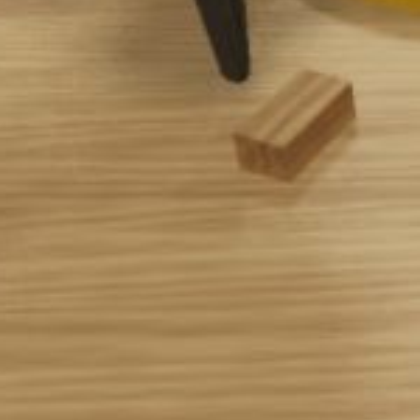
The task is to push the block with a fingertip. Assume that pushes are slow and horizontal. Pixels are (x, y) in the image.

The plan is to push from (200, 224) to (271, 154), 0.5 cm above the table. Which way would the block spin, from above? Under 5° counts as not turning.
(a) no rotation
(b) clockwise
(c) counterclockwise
a
